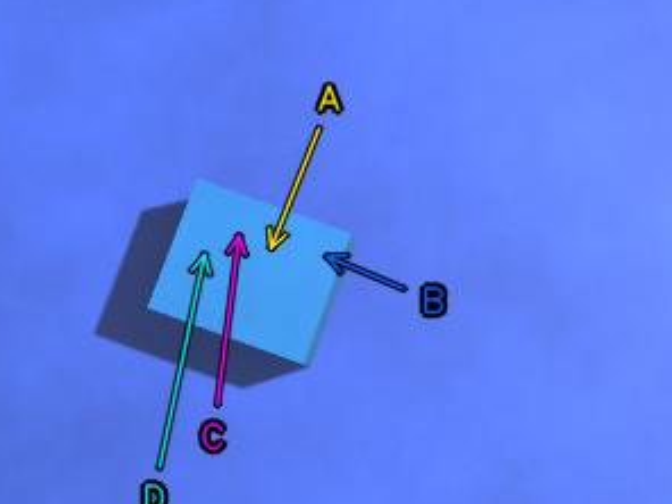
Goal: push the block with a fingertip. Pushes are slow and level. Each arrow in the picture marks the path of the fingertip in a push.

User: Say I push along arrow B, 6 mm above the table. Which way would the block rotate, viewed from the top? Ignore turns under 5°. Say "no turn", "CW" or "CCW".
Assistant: CCW
